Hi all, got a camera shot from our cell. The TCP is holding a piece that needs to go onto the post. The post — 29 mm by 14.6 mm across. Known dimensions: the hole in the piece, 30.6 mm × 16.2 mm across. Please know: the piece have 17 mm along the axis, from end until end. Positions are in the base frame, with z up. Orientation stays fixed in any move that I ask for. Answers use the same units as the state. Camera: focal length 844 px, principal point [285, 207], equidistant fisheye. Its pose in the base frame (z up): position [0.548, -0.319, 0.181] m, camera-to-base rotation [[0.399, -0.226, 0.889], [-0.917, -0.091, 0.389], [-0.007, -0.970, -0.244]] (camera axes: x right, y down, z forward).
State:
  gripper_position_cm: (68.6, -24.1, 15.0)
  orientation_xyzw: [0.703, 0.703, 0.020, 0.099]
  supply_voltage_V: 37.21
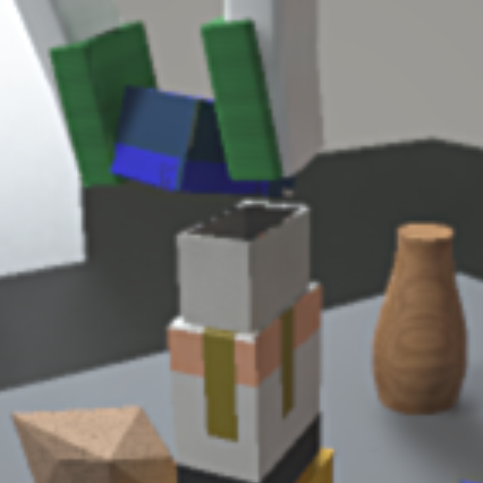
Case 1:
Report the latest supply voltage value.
37.21 V

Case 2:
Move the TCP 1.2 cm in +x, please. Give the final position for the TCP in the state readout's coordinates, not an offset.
(69.8, -24.1, 15.0)
